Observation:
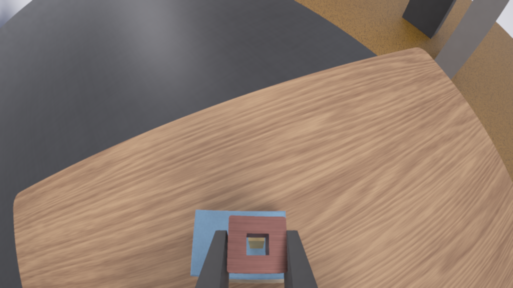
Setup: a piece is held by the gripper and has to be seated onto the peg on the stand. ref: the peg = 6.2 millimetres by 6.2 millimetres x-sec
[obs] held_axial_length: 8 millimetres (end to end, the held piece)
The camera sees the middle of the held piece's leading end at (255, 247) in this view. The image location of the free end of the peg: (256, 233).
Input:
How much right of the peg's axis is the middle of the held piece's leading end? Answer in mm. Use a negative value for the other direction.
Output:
-0.4
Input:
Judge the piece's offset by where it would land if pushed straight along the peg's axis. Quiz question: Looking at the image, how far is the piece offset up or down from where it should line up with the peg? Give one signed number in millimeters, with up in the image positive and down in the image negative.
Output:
-7.0 mm
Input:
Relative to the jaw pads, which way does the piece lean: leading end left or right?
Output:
left
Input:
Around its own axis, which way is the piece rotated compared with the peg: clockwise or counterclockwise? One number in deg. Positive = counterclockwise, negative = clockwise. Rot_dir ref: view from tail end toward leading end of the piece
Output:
0.1
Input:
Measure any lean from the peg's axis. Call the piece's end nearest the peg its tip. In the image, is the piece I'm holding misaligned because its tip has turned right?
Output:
No
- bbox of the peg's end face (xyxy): [248, 225, 264, 241]
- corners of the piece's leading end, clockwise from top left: (228, 221), (280, 222), (282, 273), (227, 273)
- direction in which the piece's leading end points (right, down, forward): [-0.11, 0.54, 0.84]
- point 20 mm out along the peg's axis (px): (256, 221)
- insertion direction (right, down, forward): [0.00, 0.54, 0.84]
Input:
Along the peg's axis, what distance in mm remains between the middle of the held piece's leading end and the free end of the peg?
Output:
Can't tell exactly from nearly end-on: roughly 3 to 14 mm. A look from the side would help.
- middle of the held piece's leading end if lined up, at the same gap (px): (256, 227)
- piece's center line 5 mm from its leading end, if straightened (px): (255, 245)
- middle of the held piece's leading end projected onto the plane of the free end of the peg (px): (255, 251)
